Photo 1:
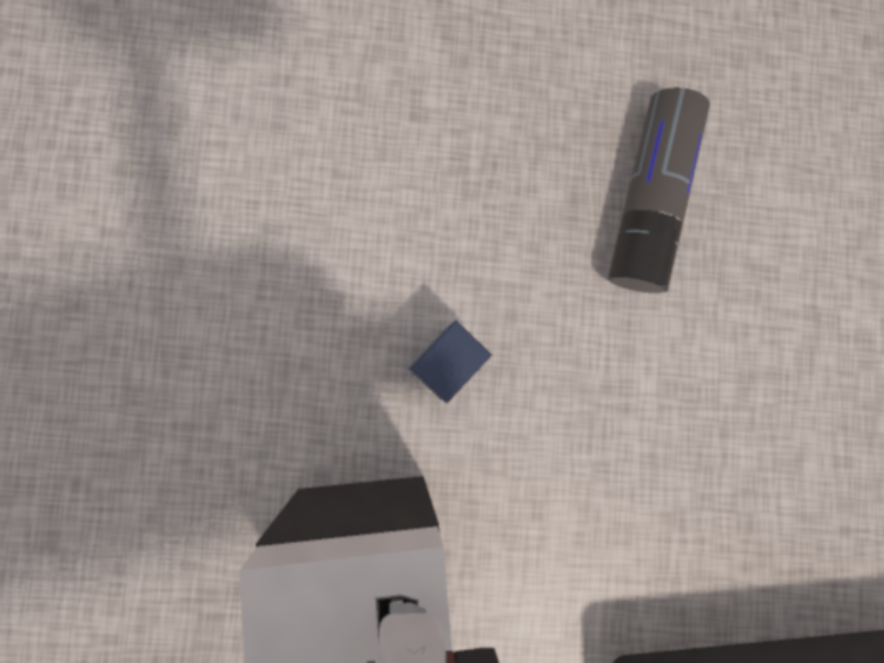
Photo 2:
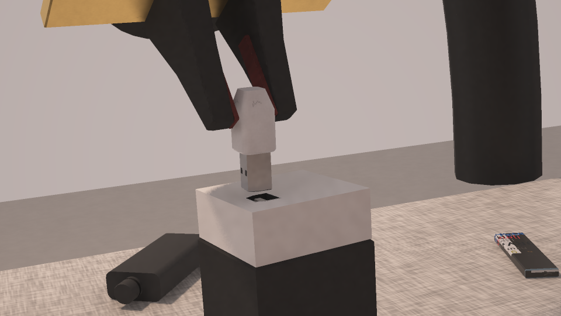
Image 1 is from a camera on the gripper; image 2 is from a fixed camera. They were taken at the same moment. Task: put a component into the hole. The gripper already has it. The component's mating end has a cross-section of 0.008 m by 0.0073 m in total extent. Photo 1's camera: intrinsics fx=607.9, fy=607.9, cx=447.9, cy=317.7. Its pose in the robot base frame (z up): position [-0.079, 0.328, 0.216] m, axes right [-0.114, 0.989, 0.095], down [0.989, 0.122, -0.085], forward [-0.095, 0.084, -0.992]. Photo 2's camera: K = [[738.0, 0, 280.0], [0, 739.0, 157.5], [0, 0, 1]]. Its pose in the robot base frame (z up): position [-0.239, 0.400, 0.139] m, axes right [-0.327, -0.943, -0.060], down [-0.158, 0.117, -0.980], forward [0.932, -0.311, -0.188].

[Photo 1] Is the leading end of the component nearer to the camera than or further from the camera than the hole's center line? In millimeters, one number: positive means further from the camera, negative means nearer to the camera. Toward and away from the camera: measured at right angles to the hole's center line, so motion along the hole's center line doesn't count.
-0.1
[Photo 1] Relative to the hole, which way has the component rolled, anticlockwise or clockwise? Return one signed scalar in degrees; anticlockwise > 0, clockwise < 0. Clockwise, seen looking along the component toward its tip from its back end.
-6
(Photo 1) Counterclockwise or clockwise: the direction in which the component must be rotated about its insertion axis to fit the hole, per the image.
counterclockwise
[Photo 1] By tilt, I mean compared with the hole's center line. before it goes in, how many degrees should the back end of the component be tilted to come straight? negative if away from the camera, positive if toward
-3°
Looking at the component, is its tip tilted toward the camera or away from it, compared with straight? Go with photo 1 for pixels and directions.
away
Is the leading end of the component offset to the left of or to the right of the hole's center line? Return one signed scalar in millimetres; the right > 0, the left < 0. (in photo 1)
1.9
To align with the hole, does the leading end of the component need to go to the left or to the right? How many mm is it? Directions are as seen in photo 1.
left, 1.9 mm
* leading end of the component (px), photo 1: (407, 623)
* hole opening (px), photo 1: (398, 618)
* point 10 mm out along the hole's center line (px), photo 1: (398, 639)
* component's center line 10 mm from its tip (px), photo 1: (409, 643)
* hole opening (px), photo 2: (261, 197)
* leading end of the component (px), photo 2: (255, 188)
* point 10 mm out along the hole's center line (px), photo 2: (259, 165)
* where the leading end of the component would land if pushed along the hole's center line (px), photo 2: (256, 198)
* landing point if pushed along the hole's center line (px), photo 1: (407, 617)
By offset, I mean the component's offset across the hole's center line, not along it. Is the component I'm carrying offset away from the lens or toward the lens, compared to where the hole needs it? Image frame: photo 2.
It's offset toward the lens.
